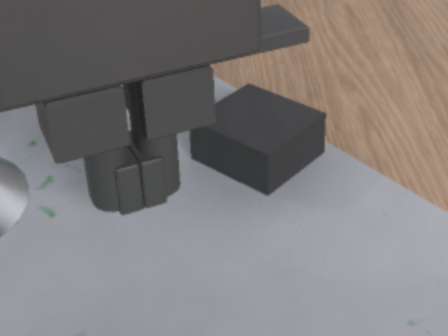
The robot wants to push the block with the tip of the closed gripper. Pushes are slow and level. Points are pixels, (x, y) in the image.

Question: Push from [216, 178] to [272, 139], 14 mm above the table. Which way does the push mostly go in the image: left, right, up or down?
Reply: right

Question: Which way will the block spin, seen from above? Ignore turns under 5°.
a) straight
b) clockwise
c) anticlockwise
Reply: c
